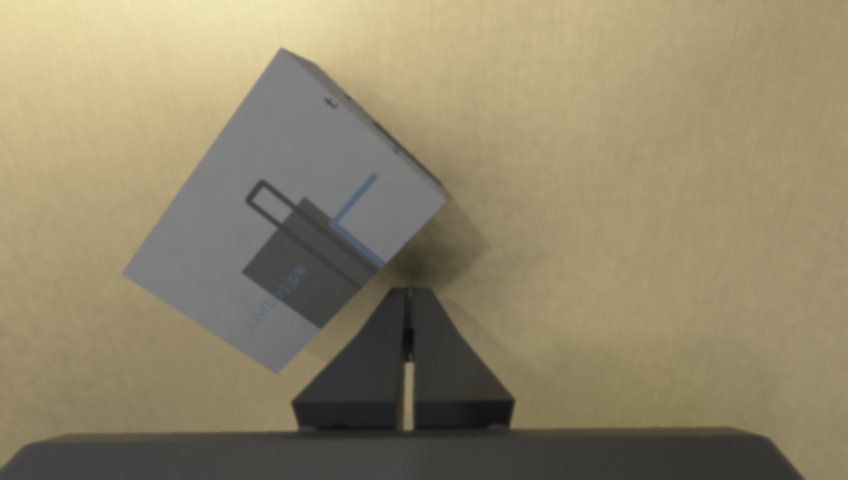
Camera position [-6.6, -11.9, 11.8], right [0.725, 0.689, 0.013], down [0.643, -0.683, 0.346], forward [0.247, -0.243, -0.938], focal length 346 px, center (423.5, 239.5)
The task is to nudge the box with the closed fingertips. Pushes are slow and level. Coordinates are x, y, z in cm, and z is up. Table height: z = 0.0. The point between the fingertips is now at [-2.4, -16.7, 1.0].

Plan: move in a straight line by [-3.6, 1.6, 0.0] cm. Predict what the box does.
It slides, and turns counterclockwise by about 30° (seen from above).

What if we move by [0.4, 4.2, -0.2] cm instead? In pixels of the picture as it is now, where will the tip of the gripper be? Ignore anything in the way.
[505, 227]
